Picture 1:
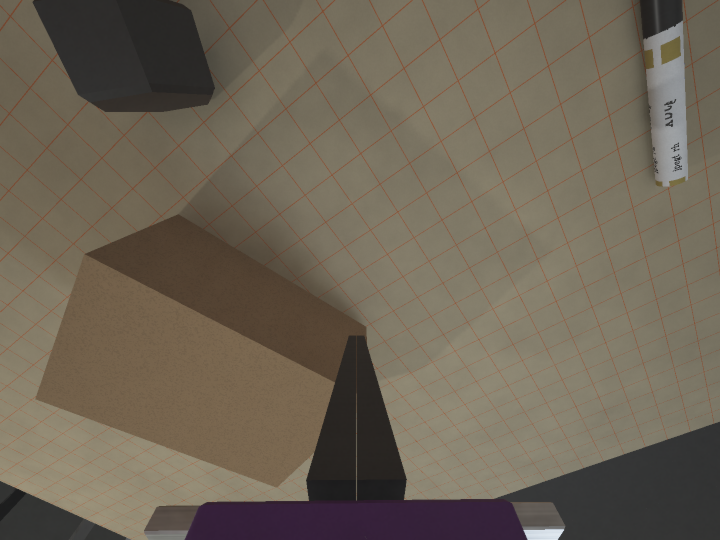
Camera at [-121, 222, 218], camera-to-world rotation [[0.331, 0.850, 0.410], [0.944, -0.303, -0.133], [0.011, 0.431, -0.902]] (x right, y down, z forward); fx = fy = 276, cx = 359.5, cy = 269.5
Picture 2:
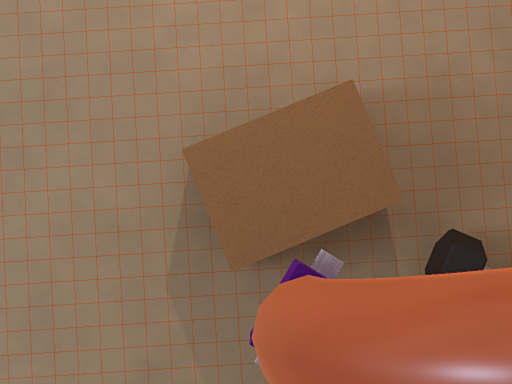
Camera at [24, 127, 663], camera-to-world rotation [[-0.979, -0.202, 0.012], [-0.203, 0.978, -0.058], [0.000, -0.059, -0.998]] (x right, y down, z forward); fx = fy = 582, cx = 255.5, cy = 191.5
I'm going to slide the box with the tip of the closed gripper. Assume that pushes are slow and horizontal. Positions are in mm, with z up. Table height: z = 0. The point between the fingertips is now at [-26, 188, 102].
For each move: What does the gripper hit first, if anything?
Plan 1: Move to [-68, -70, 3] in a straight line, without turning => The box
